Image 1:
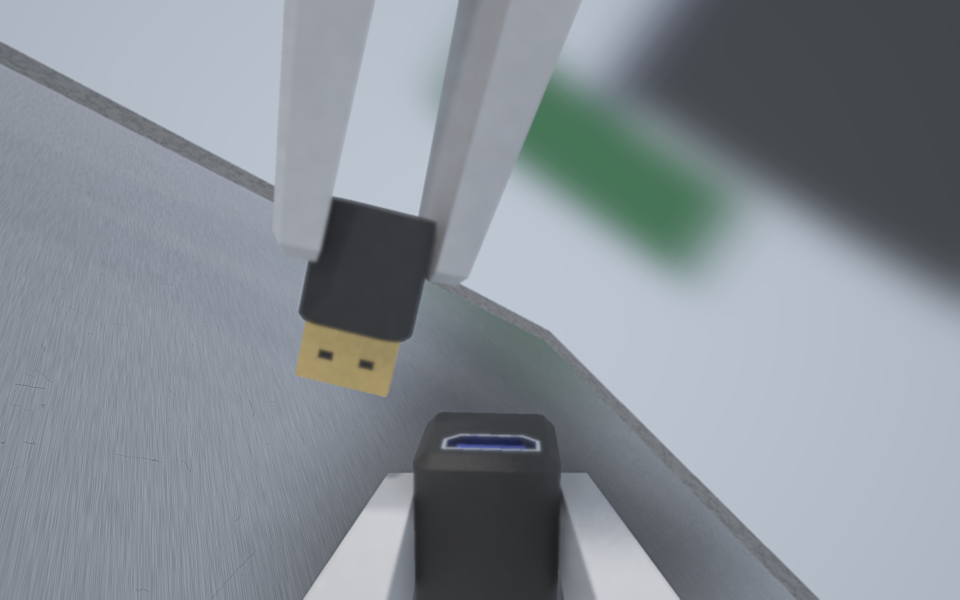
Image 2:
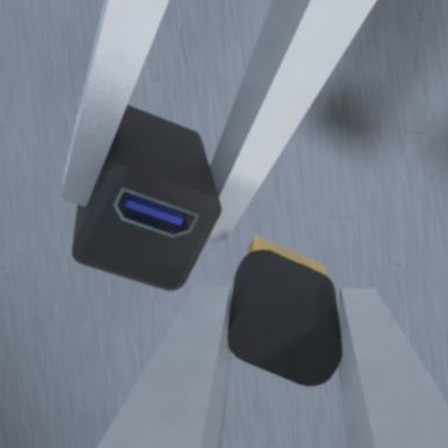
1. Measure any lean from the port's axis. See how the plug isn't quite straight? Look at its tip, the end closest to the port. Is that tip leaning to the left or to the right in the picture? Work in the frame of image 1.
Left

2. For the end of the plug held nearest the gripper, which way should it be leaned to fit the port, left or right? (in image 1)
left

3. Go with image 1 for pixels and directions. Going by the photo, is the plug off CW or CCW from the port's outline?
It's off 1.7° CCW.

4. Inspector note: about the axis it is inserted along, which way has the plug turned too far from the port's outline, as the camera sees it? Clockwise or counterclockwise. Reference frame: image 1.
counterclockwise

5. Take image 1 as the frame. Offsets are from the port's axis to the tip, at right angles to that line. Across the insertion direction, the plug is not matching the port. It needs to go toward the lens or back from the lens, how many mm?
Back from the lens, 2 mm.

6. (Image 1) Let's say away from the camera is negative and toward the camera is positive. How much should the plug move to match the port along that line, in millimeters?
-2 mm

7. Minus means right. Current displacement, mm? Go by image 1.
23 mm

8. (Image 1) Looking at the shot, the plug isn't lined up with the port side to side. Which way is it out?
Left

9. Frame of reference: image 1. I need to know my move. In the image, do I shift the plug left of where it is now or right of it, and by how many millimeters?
Right of it, 23 mm
